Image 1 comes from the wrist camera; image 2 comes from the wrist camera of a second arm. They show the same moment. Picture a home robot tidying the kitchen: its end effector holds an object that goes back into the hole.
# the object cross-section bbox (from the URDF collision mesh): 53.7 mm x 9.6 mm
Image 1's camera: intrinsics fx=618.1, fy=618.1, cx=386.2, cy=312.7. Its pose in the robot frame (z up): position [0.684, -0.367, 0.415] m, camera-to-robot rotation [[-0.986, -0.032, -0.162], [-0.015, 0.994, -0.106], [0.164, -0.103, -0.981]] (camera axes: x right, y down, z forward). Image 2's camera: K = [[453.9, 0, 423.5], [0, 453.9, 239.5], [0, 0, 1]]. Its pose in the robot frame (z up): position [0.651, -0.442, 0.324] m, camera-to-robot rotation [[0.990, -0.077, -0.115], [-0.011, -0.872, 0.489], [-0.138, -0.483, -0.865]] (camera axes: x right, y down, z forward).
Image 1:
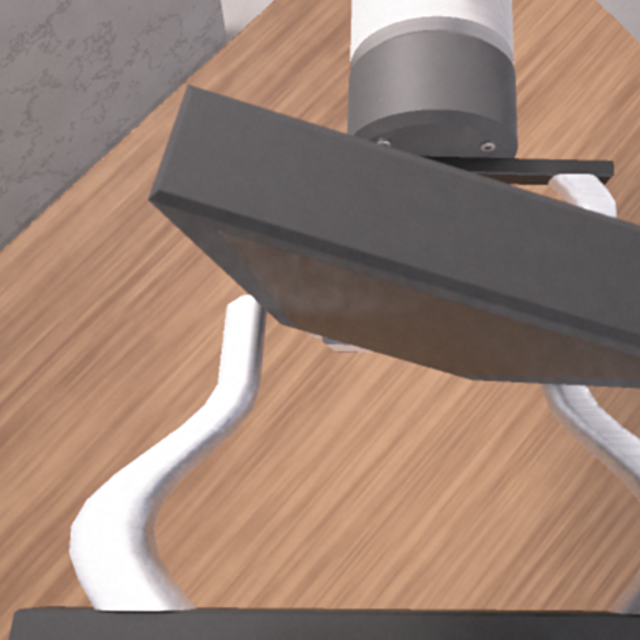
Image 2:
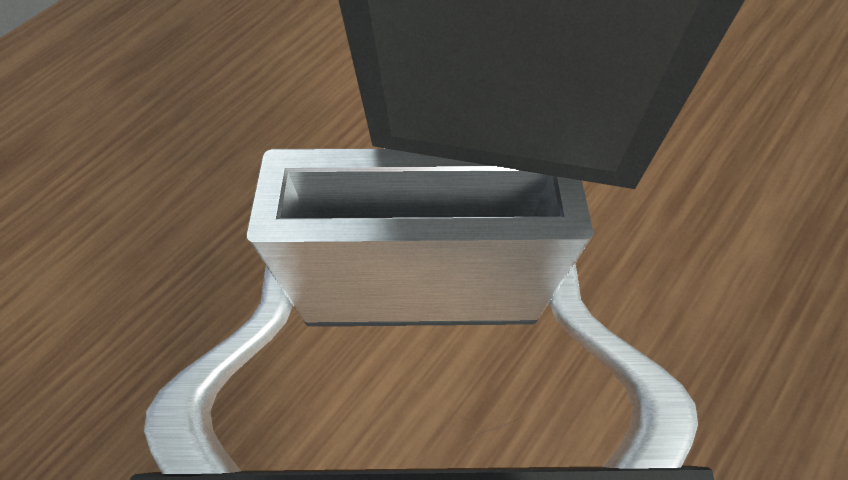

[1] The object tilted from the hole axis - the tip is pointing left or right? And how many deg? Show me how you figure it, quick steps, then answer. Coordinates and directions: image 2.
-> Tip at (500, 151)
30 mm back along its center line: (518, 21)
If it were straight, that would be at (530, 21)
The difference has a component of 12.0 px left
At about 6.59 px/mm, that's 12.0 / 6.59 = 1.8 mm
Its rear end leans asin(1.8 / 30) = 3° that way, so its tip points right
So: right, 3°

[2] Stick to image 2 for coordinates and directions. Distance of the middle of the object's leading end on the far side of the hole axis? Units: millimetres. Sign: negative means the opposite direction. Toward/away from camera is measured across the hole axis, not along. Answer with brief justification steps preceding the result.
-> Tip at (500, 151), hole at (420, 191)
Gap along the axis ≈ 1.8 mm
Pushed straight in, it lands at (499, 157)
Its miss has a component of 43.1 px away from the camera
Scale that way ≈ 3.81 px/mm
Offset = 43.1 / 3.81 = 11.3 mm
So: +11.3

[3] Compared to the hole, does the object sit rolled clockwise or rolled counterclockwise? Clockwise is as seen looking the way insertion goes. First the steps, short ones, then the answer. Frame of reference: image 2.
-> Across its tip, its midline runs from (383, 133) to (630, 171)
Matched to the hole, that would run from (378, 157) to (626, 145)
So it's rolled about 15° clockwise
So: clockwise

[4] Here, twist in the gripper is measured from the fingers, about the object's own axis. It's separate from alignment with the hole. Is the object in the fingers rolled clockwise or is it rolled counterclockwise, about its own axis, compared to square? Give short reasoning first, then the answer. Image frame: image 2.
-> Across its tip, its midline runs from (383, 133) to (630, 171)
Square in the fingers, that would run from (377, 158) to (626, 144)
So it's rolled about 16° clockwise
So: clockwise
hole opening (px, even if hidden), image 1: (443, 305)
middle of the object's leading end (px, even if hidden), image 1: (381, 335)
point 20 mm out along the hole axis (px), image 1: (453, 295)
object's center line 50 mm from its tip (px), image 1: (401, 320)
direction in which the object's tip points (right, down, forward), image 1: [-0.09, 0.10, 0.99]
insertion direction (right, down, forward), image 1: [-0.02, 0.10, 0.99]
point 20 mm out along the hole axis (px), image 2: (419, 121)
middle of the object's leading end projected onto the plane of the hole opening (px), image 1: (381, 336)

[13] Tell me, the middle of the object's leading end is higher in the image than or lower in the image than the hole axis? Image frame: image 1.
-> lower
